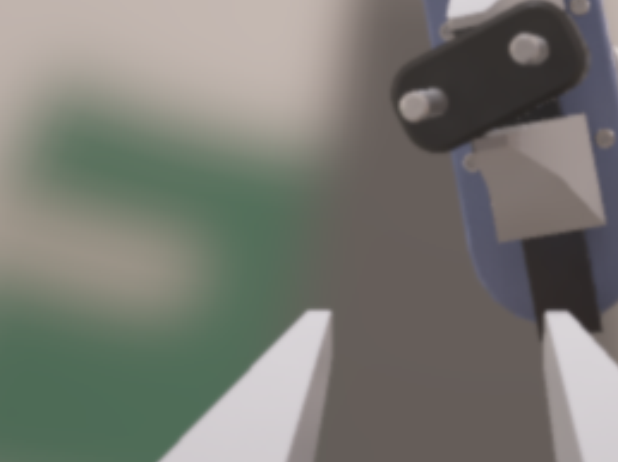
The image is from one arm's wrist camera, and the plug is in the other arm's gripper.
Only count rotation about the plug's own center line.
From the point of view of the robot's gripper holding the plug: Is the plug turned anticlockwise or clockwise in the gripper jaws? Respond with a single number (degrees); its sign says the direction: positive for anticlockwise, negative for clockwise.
-17
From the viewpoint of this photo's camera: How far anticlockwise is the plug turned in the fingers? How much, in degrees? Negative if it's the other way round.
17
